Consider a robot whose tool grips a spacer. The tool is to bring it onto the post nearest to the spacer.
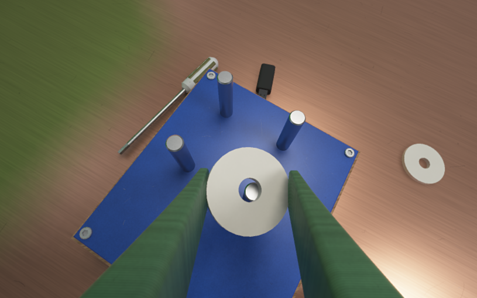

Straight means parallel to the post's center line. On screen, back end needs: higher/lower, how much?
Higher, 6°

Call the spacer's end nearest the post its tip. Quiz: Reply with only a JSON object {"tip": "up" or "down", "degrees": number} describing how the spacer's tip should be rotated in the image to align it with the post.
{"tip": "down", "degrees": 6}

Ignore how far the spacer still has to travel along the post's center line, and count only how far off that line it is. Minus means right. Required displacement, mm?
-3.4 mm

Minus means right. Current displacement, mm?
3.4 mm

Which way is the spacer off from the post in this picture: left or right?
left

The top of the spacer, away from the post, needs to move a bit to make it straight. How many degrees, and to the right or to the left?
13° to the left

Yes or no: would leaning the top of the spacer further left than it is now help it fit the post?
yes

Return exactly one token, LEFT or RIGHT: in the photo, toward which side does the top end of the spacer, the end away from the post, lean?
RIGHT
